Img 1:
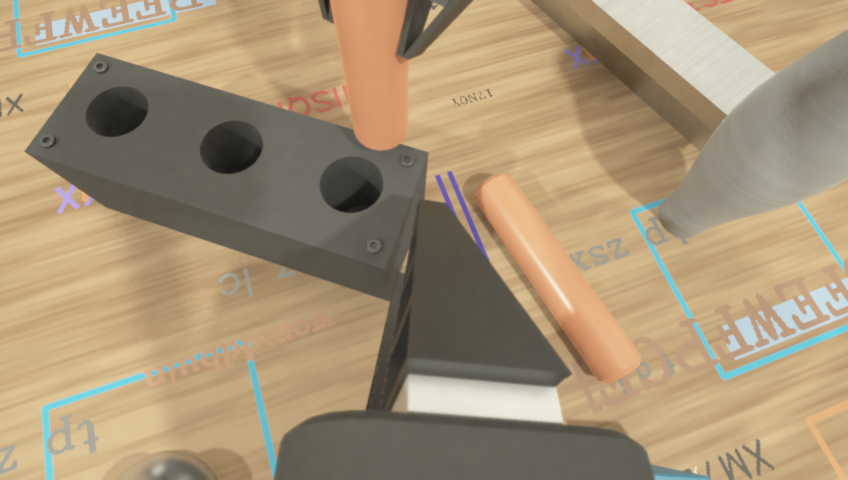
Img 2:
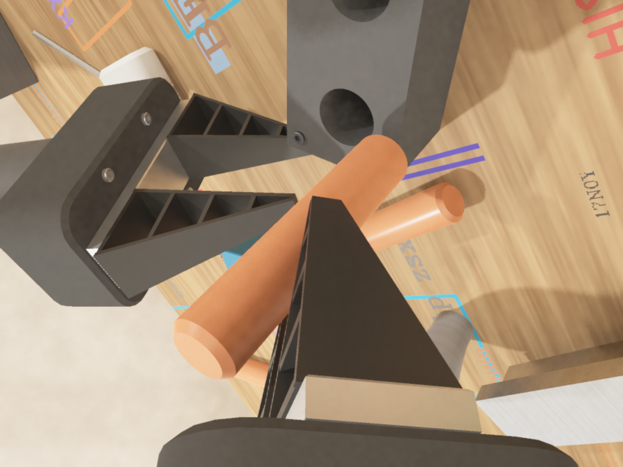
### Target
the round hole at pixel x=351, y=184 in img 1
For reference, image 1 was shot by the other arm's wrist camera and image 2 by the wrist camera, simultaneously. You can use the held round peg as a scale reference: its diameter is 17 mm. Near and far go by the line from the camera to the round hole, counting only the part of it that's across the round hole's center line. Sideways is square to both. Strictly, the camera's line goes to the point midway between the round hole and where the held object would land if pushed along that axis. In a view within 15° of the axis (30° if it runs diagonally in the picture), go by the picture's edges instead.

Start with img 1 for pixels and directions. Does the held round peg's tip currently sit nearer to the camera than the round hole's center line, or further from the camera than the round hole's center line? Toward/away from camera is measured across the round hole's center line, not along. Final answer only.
Further
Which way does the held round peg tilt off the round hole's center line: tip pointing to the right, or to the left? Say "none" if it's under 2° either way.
none
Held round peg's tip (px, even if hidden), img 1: (381, 130)
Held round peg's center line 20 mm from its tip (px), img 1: (377, 88)
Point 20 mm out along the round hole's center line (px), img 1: (343, 150)
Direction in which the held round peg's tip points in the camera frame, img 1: [-0.03, 0.35, 0.94]
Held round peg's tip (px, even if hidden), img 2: (384, 156)
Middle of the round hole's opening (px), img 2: (346, 118)
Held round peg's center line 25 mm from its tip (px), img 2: (343, 200)
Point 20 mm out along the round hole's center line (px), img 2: (312, 147)
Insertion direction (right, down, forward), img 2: [0.54, -0.57, 0.62]
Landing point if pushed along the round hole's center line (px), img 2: (394, 146)
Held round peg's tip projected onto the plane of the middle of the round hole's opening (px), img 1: (382, 141)
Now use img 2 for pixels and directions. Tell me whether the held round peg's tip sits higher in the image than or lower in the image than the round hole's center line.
Lower
